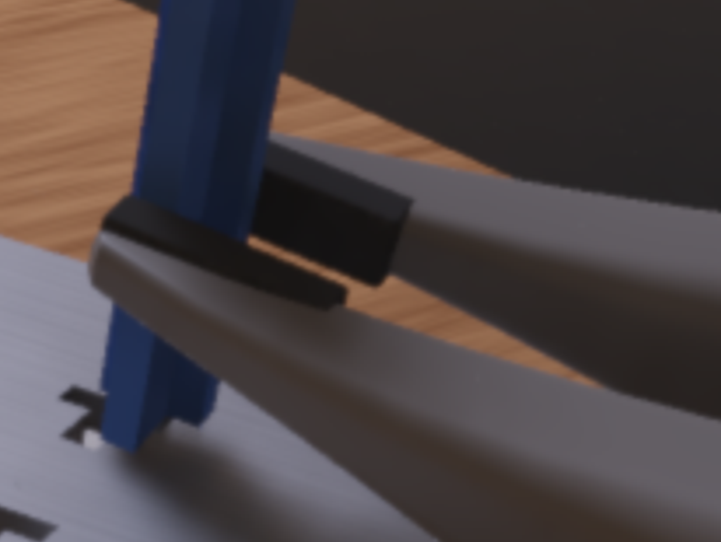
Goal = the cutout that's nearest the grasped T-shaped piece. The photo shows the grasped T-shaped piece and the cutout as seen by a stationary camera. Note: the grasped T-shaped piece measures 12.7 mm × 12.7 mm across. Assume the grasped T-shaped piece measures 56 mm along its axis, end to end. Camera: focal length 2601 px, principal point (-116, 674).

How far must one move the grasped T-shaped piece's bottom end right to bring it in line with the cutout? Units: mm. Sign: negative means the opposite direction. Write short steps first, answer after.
Tip at (140, 418), cutout at (100, 422)
Gap along the axis ≈ 2.2 mm
Pushed straight in, it lands at (137, 435)
Its miss has a component of 39.0 px right
Scale that way ≈ 8.79 px/mm
Offset = 39.0 / 8.79 = 4.4 mm
Final answer: -4.4
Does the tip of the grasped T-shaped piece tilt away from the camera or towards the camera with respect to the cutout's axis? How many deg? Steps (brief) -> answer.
If it were straight, the grasped T-shaped piece would be seen about 63° from end-on
It's seen about 54° from end-on
Its top leans 63 - 54 = 9° towards the camera, so its tip points away from the camera
Final answer: 9° away
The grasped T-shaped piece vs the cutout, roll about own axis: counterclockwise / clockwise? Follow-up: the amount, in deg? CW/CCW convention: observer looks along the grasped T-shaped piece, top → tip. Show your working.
Across its tip, its midline runs from (90, 399) to (191, 438)
Matched to the cutout, that would run from (90, 399) to (191, 438)
So it's rolled about 0°
Final answer: 0°
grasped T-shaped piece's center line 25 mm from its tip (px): (173, 230)
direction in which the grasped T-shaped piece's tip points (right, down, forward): [-0.07, 0.74, 0.67]
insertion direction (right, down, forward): [-0.10, 0.83, 0.54]
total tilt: 9°
